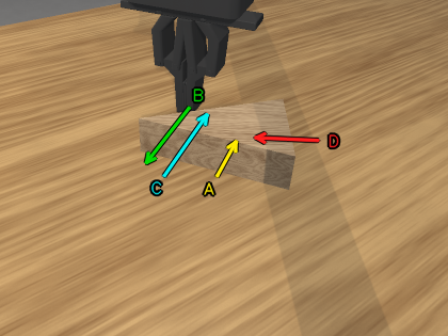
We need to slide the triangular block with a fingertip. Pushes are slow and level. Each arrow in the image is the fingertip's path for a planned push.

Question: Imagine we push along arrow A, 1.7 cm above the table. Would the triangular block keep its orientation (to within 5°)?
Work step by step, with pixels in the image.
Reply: The push goes from [217, 175] to [235, 141].
In the image, it goes mostly up.
The center of mass is at [237, 139].
The push's line passes through the center of mass.
Pushing up, through the center of mass, slides it with almost no turn.
Answer: Yes
